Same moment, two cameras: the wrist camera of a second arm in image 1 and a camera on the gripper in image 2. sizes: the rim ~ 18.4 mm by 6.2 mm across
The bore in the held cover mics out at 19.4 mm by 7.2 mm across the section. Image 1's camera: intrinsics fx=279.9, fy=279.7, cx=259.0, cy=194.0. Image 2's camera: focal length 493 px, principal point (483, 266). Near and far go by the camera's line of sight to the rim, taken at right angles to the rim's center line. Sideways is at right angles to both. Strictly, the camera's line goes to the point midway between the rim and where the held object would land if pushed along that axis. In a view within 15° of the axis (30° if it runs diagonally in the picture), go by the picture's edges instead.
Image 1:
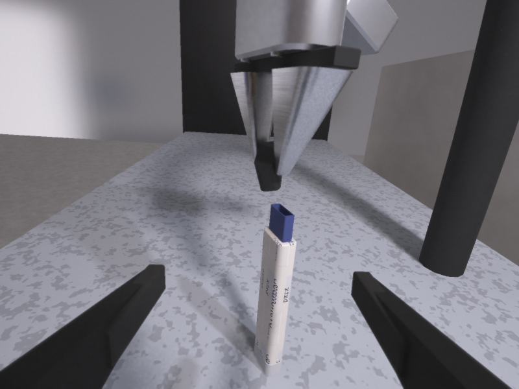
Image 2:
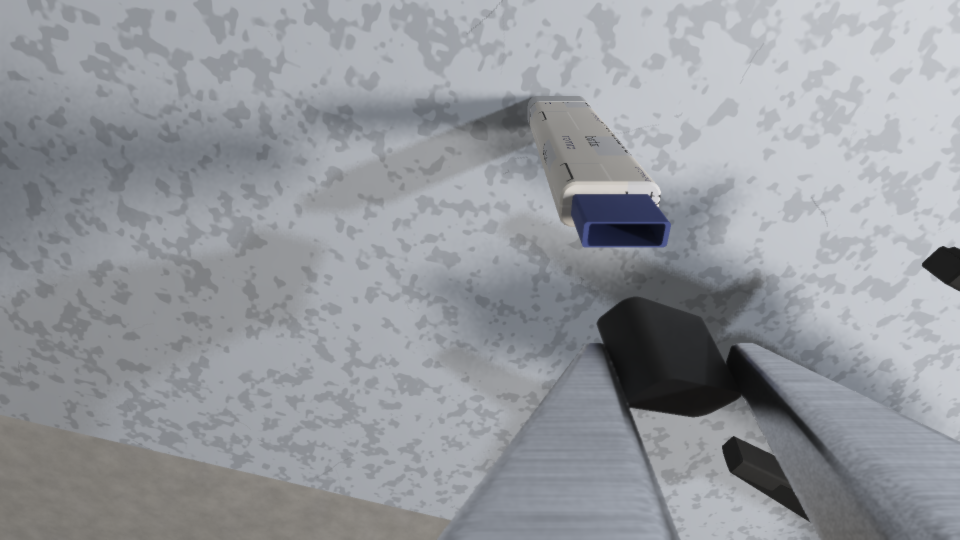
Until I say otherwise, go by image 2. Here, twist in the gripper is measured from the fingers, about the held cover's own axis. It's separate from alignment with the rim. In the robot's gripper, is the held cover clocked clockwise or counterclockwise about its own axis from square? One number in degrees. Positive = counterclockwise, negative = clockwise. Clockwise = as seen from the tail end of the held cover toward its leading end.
-33.6

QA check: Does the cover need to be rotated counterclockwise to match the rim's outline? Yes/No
Yes

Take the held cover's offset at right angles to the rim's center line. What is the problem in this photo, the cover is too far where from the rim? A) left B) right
A

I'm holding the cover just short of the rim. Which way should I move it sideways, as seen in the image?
Right.

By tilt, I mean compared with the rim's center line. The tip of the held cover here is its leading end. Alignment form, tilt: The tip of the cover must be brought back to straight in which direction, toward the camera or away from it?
The tip must be brought back 22.3° away from the camera.

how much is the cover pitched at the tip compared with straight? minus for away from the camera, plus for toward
+22.3°

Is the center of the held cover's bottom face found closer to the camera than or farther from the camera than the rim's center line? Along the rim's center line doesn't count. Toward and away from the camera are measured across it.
Farther

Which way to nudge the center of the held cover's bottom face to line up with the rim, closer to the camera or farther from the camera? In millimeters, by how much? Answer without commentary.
7.9 mm closer
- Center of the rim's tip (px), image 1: (282, 209)
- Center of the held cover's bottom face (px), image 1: (272, 178)
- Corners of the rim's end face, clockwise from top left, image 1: (270, 204), (279, 203), (295, 215), (285, 216)
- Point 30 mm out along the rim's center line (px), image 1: (287, 157)
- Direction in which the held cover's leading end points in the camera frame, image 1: [0.20, 0.78, 0.59]
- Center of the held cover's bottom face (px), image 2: (650, 321)
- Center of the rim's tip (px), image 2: (626, 234)
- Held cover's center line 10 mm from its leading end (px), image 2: (671, 368)
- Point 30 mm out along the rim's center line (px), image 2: (672, 318)
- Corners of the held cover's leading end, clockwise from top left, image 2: (589, 324), (630, 292), (708, 318), (667, 344)
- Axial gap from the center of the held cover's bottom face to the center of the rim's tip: 19.2 mm
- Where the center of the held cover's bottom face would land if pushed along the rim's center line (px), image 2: (625, 269)
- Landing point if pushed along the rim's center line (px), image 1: (269, 212)
